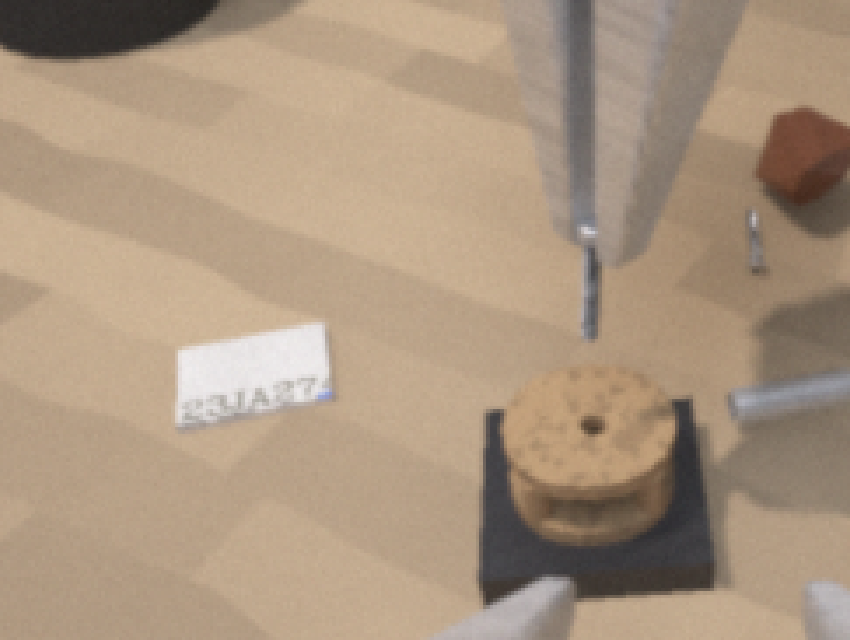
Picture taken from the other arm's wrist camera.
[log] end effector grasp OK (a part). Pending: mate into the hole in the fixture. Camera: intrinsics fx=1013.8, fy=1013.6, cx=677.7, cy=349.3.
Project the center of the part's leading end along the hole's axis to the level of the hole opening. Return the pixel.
[594, 422]
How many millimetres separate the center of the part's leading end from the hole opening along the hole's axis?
22.1 mm
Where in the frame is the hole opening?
[593, 423]
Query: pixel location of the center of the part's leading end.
[589, 336]
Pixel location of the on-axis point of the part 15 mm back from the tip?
[591, 263]
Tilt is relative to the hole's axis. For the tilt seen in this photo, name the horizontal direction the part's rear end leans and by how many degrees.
Right, 4°
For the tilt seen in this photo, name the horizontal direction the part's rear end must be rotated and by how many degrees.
Left, 4°
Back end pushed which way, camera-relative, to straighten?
Toward the camera.
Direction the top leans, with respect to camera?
Away from the camera.
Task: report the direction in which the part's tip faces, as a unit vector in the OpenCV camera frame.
[-0.08, 0.75, 0.65]
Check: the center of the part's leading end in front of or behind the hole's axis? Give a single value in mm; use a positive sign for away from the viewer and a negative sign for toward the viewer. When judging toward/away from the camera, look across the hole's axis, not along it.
0.1
